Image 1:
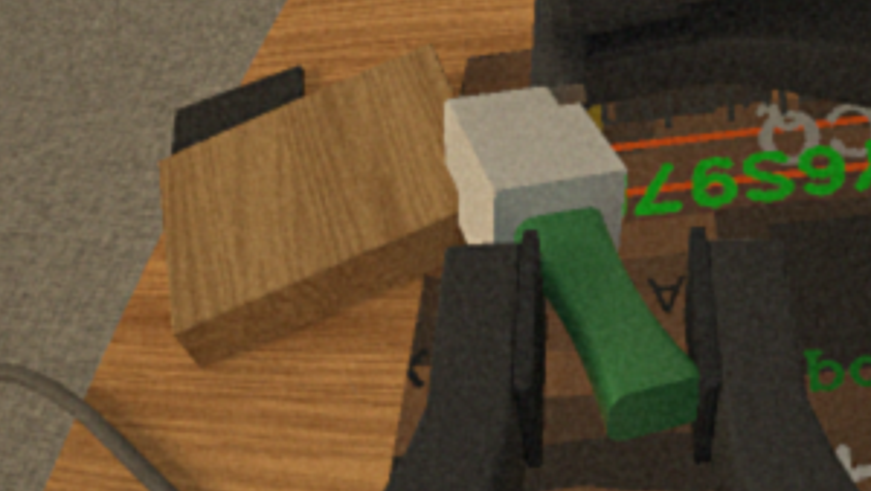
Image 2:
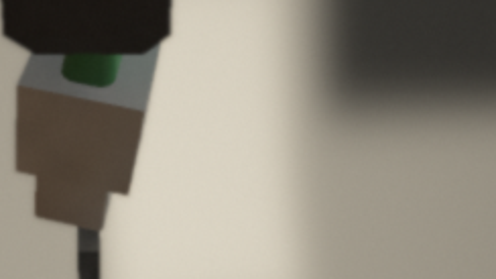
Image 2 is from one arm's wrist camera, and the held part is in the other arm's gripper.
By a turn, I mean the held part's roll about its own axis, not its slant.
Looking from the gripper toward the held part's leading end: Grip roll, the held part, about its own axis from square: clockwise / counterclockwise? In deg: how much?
clockwise, 6°

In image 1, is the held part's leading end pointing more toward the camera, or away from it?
away
